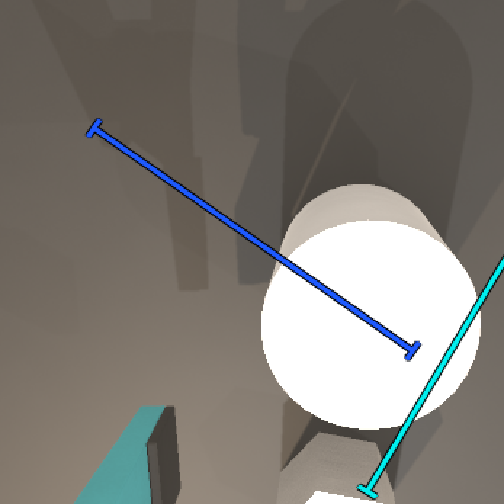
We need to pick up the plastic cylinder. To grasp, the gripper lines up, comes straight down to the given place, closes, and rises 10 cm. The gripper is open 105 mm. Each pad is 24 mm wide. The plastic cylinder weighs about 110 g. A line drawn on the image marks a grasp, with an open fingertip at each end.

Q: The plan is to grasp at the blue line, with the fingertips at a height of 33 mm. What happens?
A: A finger hits the plastic cylinder on the way in.
